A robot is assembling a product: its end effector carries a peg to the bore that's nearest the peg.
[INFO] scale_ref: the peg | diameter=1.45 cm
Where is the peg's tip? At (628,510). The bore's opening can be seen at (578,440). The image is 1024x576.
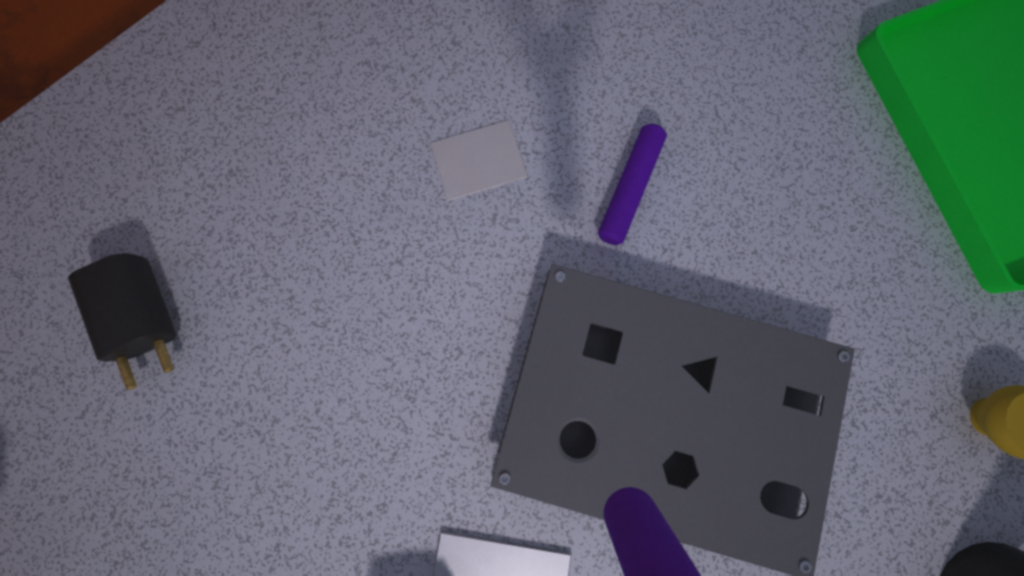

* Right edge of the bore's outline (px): (596,440)
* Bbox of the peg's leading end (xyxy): [609, 491, 647, 529]
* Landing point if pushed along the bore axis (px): (579,446)
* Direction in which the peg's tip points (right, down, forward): [0.03, 0.03, 1.00]

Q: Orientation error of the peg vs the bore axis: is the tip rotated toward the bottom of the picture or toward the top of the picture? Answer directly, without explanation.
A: Up

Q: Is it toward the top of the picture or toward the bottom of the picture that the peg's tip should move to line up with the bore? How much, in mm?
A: Up, 2.7 mm

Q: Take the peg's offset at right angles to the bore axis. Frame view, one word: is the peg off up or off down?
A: down
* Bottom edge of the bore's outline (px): (578,459)
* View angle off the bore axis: 13°
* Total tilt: 6°
